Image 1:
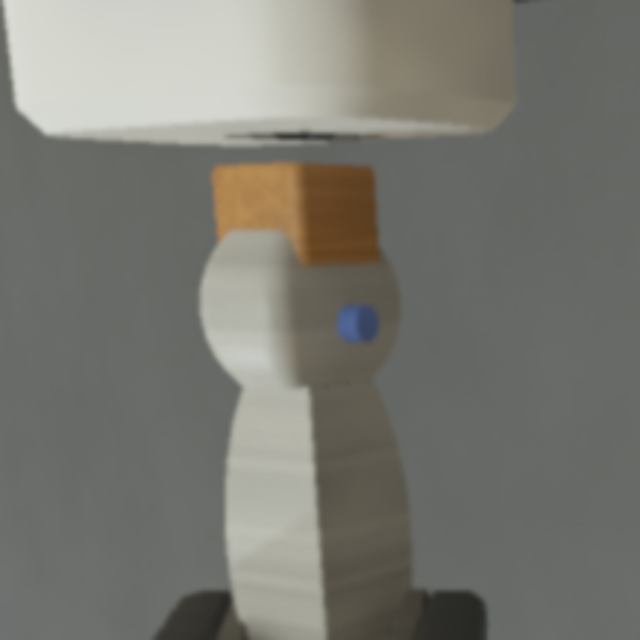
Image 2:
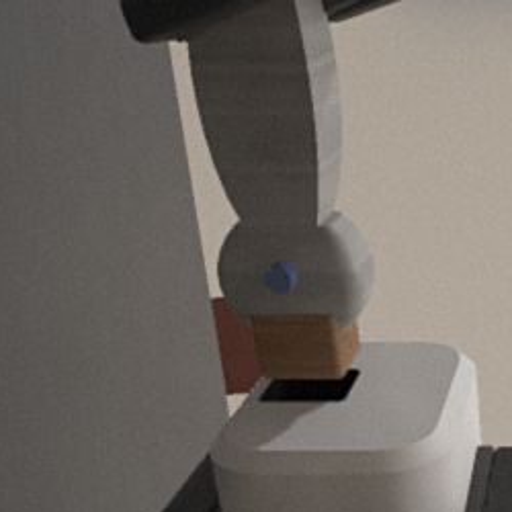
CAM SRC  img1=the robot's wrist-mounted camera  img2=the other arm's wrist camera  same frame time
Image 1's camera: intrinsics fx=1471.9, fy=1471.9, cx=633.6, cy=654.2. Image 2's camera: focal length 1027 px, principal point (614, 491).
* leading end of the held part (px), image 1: (294, 166)
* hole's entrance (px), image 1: (305, 136)
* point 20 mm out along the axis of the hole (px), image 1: (320, 362)
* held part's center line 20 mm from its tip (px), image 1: (310, 388)
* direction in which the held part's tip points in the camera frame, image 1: [-0.01, -0.96, -0.28]
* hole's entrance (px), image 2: (311, 385)
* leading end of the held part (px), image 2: (312, 363)
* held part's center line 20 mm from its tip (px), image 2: (289, 212)
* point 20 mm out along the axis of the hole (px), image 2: (287, 235)
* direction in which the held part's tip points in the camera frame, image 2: [0.00, 0.87, 0.49]
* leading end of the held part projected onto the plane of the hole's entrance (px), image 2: (315, 380)
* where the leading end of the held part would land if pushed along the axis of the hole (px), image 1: (292, 137)
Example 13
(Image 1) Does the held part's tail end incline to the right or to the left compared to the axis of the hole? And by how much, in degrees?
0 degrees
